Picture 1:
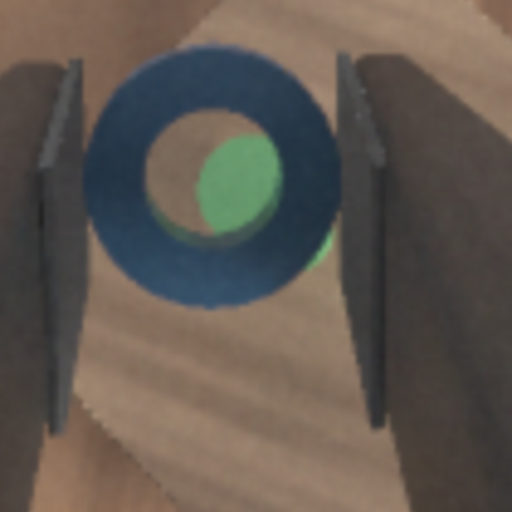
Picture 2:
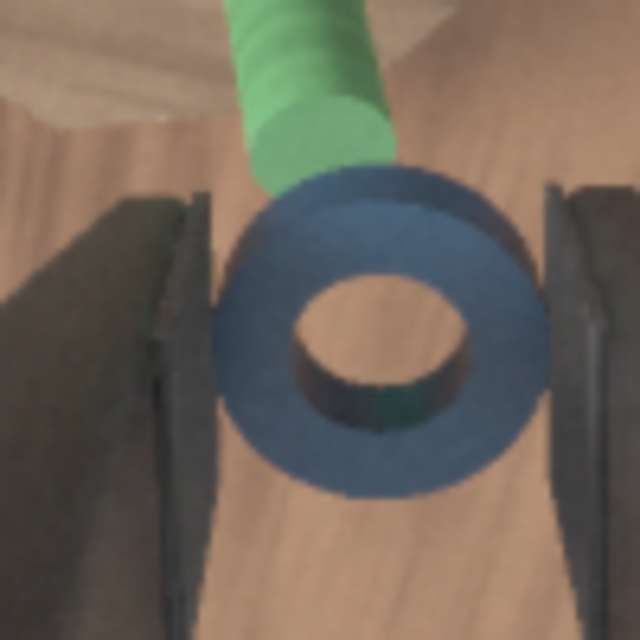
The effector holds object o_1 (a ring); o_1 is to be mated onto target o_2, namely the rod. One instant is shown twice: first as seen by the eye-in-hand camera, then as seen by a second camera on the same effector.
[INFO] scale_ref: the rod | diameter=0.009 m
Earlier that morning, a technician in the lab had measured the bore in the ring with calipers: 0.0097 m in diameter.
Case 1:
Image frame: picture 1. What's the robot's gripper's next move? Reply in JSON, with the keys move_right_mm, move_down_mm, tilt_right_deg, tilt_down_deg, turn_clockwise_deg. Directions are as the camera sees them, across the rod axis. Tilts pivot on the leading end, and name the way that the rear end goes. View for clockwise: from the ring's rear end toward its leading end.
{"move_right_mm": 1.5, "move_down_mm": 0.2, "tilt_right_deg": -9, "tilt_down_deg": -17, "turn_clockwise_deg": 0}
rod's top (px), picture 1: (252,190)
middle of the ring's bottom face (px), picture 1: (211,167)
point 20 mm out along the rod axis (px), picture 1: (220,157)
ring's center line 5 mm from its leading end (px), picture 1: (212,179)
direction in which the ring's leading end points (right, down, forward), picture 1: [-0.02, -0.04, 1.00]
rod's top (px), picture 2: (323,153)
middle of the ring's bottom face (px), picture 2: (381,309)
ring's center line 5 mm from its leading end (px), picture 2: (380,354)
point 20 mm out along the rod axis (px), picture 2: (370,396)
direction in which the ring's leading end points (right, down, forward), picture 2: [0.01, -0.37, 0.93]
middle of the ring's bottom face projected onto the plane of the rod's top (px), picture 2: (348,152)
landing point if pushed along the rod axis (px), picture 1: (234,188)
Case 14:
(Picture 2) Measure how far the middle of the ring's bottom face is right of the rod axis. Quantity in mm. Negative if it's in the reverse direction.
1.5
